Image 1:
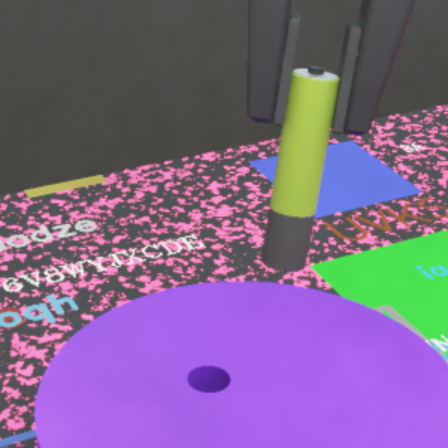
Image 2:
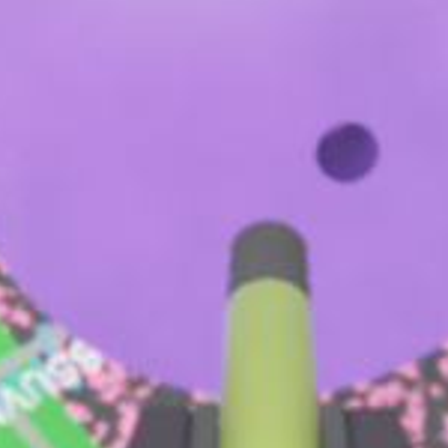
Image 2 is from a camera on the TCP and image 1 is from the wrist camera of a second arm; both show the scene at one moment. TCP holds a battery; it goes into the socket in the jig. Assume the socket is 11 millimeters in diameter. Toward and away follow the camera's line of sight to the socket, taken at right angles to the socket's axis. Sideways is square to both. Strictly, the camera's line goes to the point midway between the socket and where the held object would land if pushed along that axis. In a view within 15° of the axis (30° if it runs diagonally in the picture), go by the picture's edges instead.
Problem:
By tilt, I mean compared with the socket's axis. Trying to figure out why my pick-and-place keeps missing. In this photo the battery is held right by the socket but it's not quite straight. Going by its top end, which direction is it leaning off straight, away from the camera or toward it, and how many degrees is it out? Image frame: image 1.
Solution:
Away from the camera, 11°

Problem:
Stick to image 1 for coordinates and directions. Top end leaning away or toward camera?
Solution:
away

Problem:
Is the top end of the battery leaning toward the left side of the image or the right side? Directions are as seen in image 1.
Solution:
Right side

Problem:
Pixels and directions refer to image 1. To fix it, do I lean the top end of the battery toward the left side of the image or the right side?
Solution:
Left side

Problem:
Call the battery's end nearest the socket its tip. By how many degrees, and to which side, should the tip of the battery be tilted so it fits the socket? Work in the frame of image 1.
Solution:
5° to the right

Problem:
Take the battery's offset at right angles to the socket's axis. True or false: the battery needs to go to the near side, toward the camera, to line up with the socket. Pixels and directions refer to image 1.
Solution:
True

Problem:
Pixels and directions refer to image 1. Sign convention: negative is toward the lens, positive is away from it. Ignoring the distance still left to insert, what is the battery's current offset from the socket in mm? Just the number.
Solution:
2.6

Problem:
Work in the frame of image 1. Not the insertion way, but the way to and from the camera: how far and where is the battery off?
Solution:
2.6 mm too far from the camera

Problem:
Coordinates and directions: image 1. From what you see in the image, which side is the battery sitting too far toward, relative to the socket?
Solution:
The right

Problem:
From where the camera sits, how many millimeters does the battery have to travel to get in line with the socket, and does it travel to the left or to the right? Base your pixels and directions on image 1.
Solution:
16.3 mm, to the left

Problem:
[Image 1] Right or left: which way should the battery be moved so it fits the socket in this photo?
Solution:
left
